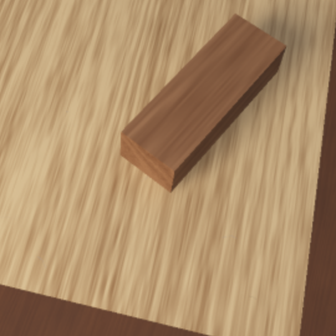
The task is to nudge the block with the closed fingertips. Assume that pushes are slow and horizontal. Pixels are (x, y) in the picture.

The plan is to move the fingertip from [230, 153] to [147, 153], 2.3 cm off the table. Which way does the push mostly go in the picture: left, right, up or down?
left

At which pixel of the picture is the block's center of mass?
[204, 99]

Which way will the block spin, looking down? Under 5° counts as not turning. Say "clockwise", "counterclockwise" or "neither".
clockwise
